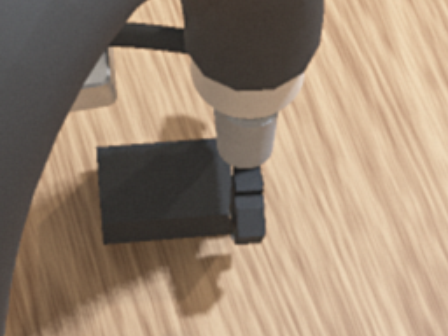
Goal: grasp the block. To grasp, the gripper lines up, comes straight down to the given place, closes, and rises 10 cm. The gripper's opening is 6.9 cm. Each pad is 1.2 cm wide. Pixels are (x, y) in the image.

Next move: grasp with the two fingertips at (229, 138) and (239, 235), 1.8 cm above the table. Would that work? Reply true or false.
true
